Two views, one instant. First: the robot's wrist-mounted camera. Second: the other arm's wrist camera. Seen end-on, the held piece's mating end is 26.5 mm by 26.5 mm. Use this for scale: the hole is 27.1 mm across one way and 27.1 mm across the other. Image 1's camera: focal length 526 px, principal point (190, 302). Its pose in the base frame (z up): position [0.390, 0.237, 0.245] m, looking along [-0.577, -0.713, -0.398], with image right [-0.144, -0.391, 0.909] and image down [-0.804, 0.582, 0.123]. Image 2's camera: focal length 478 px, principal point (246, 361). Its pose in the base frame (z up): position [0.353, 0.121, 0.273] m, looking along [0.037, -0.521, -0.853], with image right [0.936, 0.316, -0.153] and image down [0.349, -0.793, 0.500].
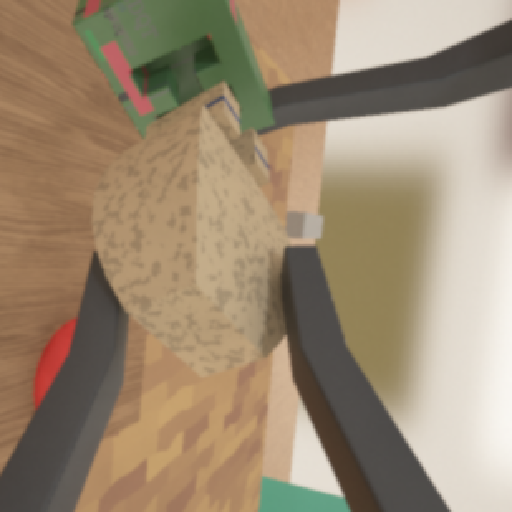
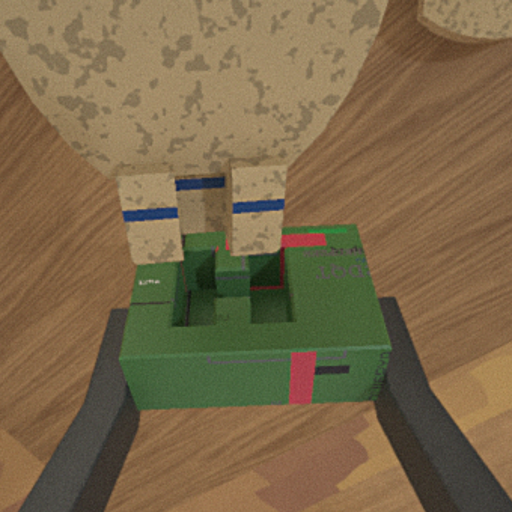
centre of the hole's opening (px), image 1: (186, 92)
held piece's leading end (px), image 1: (208, 136)
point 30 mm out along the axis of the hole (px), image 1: (185, 148)
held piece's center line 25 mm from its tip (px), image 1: (206, 187)
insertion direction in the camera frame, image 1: [0.00, -0.79, 0.61]
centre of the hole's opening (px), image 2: (231, 281)
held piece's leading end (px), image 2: (200, 220)
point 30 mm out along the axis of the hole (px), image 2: (221, 161)
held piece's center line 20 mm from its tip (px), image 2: (193, 114)
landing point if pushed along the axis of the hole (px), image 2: (210, 297)
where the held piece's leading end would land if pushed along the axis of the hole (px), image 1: (206, 98)

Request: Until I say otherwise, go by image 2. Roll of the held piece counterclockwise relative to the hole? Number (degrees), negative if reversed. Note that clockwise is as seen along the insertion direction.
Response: 9

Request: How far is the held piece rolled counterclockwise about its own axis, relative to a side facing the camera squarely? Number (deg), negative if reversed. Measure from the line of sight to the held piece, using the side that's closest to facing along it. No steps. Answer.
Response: 4

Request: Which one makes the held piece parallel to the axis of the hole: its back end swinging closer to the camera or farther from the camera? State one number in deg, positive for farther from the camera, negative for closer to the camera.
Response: -1

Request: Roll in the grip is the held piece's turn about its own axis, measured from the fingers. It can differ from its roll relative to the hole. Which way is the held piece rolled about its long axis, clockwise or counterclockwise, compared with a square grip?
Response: counterclockwise

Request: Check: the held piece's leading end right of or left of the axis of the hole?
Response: left

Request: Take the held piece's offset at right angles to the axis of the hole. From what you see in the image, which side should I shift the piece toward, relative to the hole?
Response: The right

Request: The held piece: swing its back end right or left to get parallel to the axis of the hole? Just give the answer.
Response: left

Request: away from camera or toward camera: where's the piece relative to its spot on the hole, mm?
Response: toward camera, 4.8 mm

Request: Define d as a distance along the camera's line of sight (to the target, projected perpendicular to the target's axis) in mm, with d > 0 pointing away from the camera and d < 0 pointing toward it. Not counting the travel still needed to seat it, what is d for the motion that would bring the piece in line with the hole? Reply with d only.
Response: 4.8

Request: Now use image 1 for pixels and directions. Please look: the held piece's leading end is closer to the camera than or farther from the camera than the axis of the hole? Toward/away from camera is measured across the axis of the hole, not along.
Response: farther

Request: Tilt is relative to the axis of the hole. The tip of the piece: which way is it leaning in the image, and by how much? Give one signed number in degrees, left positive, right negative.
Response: -3°
